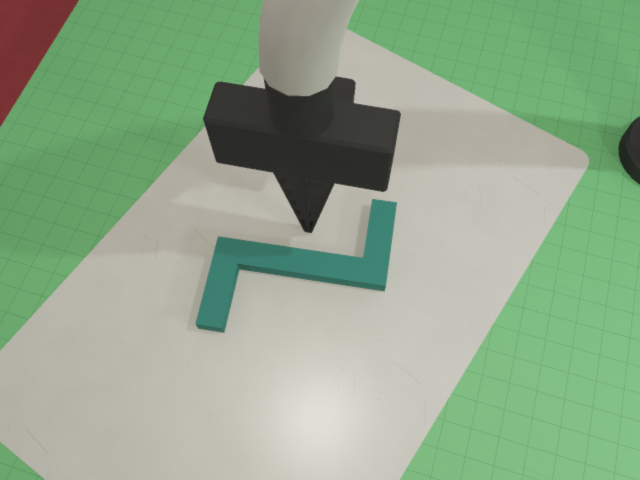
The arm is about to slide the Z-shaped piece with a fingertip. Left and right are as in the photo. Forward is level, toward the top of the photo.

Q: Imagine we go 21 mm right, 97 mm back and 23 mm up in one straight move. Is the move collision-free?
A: No
